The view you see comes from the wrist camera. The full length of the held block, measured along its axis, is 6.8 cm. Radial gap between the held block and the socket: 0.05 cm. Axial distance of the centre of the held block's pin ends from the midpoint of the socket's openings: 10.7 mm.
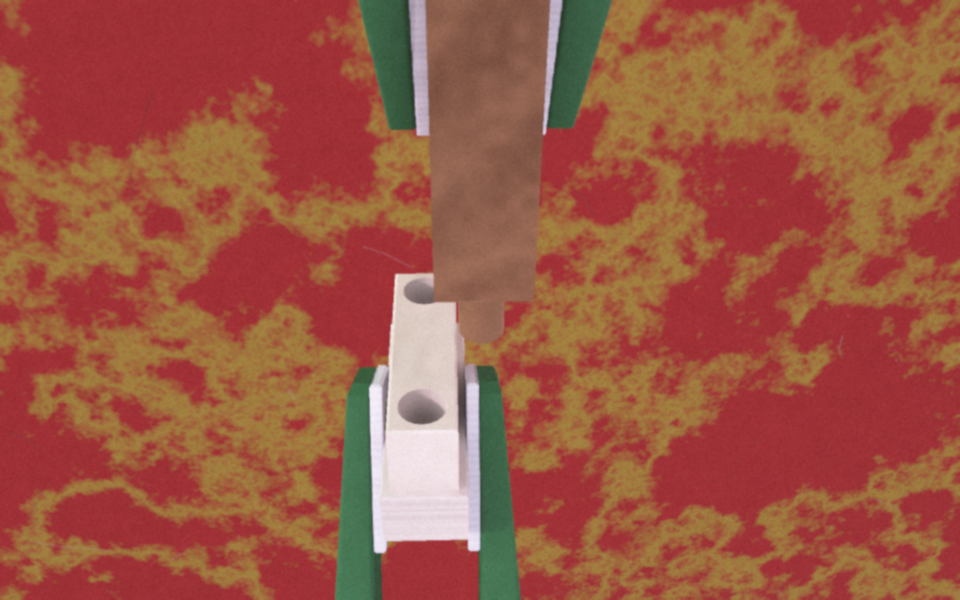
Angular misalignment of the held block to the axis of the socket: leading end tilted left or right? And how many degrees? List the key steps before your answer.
Leading end at (478, 274)
30 mm back along its center line: (479, 106)
If it were straight, that would be at (479, 106)
The difference has a component of 0.0 px left
At about 7.01 px/mm, that's 0.0 / 7.01 = 0.0 mm
Its back end leans asin(0.0 / 30) = 0° that way
Answer: 0 deg
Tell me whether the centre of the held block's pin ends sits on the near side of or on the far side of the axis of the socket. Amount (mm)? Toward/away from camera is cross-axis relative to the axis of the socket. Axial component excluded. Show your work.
Leading end at (478, 274), socket at (423, 344)
Gap along the axis ≈ 10.7 mm
Pushed straight in, it lands at (477, 324)
Its miss has a component of 18.9 px to the far side
Scale that way ≈ 3.9 px/mm
Offset = 18.9 / 3.9 = 4.8 mm
Answer: far side, 4.8 mm
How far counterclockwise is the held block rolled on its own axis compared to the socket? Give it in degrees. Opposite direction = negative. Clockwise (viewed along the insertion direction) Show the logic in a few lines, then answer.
Across its leading end, its midline runs from (458, 274) to (498, 274)
Matched to the socket, that would run from (458, 274) to (498, 274)
So it's rolled about 0°
Answer: 0
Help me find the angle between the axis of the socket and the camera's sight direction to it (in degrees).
49 deg
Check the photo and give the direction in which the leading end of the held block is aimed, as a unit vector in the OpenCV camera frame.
[-0.01, 0.78, 0.62]
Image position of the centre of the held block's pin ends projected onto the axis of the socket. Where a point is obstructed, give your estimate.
(421, 293)
